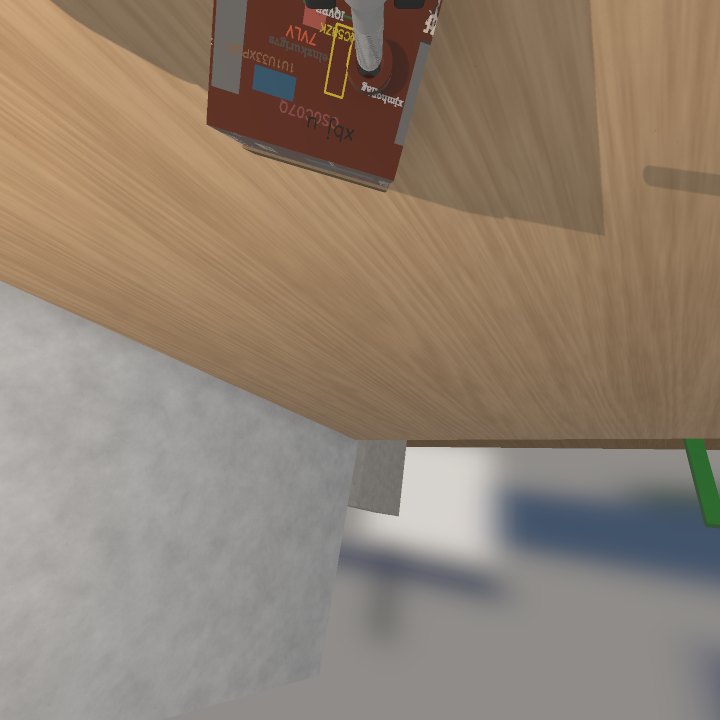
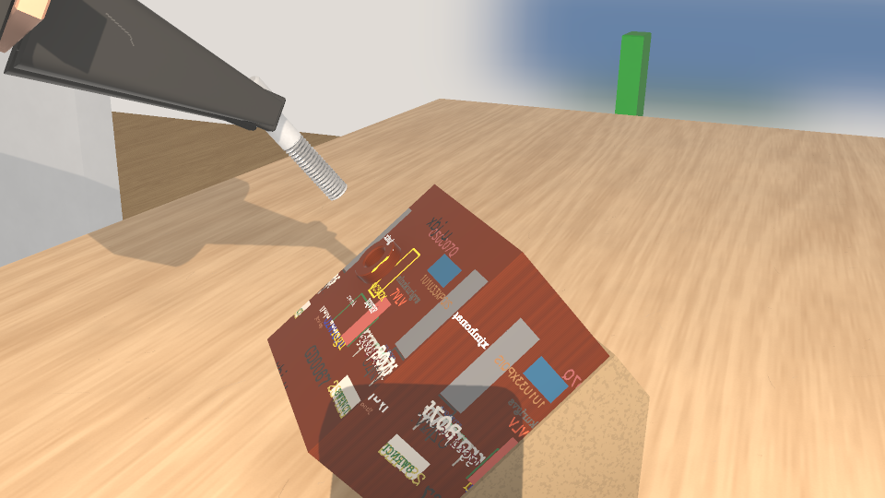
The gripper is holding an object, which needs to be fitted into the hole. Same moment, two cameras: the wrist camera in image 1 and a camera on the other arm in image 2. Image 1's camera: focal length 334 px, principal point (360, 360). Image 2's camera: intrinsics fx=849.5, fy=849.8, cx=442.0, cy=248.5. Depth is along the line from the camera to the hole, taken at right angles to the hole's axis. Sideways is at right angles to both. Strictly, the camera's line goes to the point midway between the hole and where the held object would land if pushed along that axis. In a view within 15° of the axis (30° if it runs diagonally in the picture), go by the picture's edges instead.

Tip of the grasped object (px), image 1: (369, 55)
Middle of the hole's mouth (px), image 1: (370, 62)
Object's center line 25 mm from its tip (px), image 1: (367, 12)
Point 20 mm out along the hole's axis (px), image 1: (371, 37)
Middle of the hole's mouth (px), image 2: (373, 256)
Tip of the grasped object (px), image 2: (338, 192)
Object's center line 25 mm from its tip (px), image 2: (290, 140)
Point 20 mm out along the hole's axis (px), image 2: (337, 218)
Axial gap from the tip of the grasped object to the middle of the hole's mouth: 26.1 mm
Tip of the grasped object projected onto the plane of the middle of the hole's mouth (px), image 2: (386, 243)
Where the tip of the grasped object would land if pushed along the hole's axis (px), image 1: (367, 84)
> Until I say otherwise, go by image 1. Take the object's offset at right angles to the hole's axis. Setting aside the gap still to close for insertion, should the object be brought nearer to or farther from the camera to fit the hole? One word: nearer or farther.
farther
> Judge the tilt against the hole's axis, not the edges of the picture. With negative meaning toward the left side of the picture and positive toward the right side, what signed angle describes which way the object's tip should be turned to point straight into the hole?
-2°
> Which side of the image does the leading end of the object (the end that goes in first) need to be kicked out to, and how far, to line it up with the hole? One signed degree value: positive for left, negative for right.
2°
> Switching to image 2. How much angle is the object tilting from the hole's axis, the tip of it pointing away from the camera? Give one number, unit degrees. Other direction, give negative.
2
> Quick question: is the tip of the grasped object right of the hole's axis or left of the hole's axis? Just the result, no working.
Right
